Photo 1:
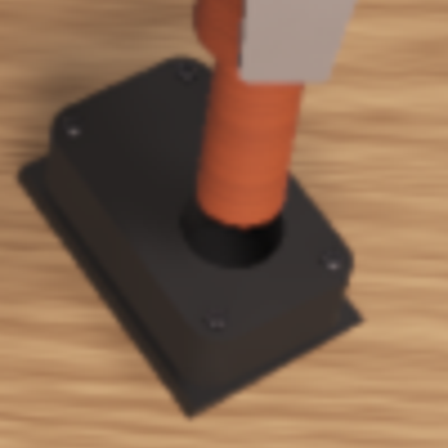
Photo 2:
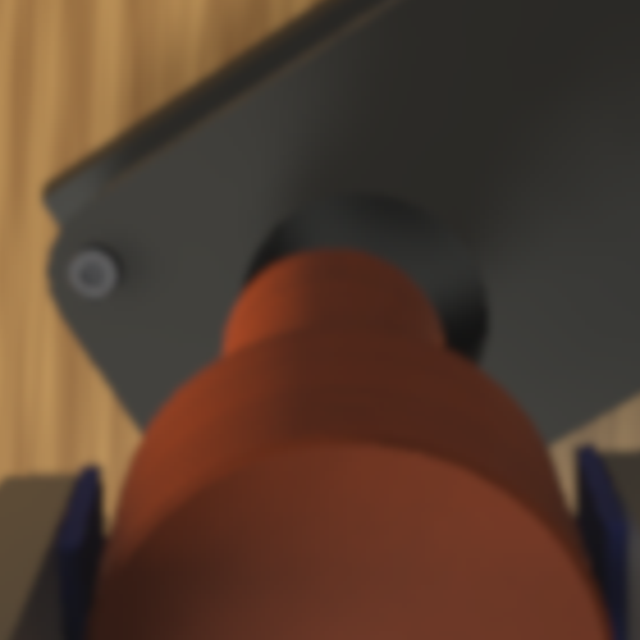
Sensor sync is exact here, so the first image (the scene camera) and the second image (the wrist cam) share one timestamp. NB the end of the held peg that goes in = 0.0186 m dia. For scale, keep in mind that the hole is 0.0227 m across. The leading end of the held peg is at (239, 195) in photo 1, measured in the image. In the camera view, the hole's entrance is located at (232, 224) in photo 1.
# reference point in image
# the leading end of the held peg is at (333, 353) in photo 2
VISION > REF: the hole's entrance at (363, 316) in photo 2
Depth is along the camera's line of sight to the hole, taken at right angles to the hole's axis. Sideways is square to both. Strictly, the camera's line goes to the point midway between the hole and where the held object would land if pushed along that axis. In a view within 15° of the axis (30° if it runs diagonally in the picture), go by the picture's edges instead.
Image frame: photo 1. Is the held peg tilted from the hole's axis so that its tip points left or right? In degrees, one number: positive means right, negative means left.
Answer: +2
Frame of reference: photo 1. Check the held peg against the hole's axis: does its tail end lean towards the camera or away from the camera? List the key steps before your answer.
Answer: If it were straight, the held peg would be seen about 35° from end-on
It's seen about 43° from end-on
Its tail end leans 43 - 35 = 8° away from the camera, so its tip points towards the camera
Final answer: Away
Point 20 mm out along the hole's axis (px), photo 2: (330, 377)
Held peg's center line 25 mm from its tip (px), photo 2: (337, 437)
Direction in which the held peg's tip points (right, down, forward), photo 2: [0.01, -0.28, 0.96]
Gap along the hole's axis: 12.6 mm
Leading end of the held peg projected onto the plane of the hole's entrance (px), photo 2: (353, 316)
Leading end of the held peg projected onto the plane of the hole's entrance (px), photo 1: (232, 228)
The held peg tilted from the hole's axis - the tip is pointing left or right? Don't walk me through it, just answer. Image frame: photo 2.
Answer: Left
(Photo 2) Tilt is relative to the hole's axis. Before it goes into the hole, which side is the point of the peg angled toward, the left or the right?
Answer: It's angled toward the left.
